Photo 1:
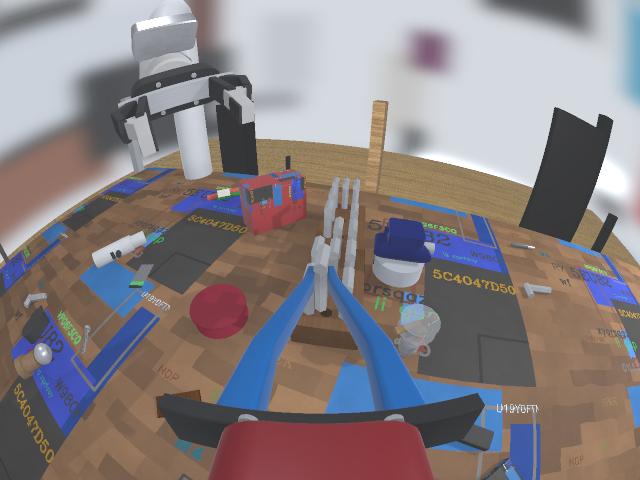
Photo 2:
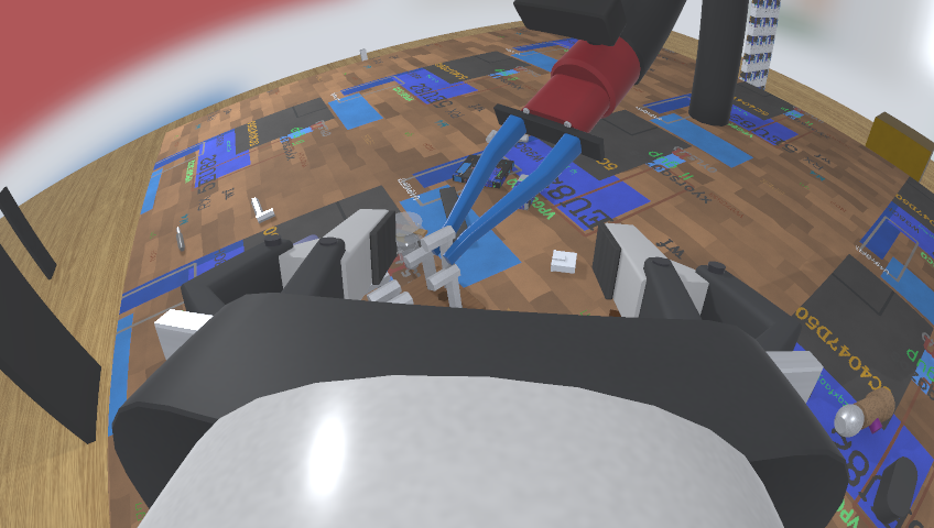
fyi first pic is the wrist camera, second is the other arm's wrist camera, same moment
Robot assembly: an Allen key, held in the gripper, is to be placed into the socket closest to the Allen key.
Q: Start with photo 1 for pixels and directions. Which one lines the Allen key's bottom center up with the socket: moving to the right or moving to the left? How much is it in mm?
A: 4 mm right
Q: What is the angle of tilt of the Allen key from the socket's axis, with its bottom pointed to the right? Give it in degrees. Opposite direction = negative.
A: +1
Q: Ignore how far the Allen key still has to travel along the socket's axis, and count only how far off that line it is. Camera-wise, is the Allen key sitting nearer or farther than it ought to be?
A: nearer
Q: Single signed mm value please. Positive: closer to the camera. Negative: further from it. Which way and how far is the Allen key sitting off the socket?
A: 4
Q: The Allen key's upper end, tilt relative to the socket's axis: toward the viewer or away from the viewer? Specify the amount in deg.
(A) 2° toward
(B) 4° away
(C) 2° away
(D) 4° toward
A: A
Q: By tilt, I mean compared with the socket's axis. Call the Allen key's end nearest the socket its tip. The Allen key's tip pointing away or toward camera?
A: away
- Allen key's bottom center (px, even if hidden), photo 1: (321, 307)
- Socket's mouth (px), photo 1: (326, 312)
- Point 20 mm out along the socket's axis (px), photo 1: (327, 295)
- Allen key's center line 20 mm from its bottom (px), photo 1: (321, 289)
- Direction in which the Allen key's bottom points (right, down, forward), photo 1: [0.00, 0.79, 0.61]
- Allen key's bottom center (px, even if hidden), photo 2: (450, 285)
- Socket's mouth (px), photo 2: (444, 296)
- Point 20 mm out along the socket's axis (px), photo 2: (440, 275)
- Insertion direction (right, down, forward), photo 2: [0.08, 0.72, 0.69]
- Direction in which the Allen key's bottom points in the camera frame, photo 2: [0.05, 0.73, 0.68]
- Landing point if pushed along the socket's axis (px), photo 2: (452, 296)
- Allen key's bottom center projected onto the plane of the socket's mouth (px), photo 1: (320, 316)
